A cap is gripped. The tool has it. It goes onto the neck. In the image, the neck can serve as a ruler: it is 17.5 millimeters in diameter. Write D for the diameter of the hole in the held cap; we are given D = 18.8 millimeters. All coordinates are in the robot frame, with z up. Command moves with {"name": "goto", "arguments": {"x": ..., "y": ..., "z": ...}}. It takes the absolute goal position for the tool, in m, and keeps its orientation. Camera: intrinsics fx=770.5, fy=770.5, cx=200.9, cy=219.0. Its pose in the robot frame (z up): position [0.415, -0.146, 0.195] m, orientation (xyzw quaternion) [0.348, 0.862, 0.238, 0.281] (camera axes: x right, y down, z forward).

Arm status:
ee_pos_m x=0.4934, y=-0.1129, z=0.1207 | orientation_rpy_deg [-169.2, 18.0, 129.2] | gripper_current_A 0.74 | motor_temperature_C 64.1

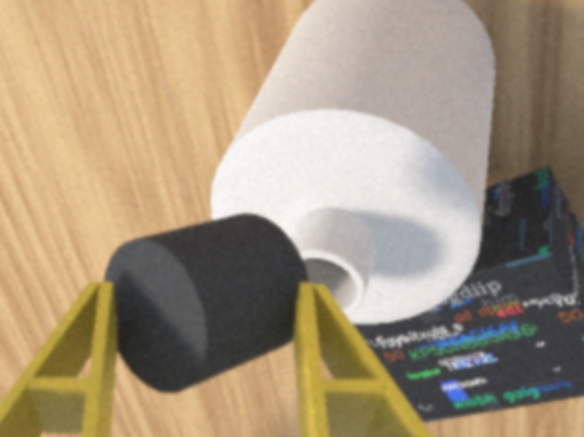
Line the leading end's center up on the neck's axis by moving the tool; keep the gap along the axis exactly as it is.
{"name": "goto", "arguments": {"x": 0.5049, "y": -0.0940, "z": 0.1207}}

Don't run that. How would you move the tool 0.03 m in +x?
{"name": "goto", "arguments": {"x": 0.5234, "y": -0.1129, "z": 0.1207}}
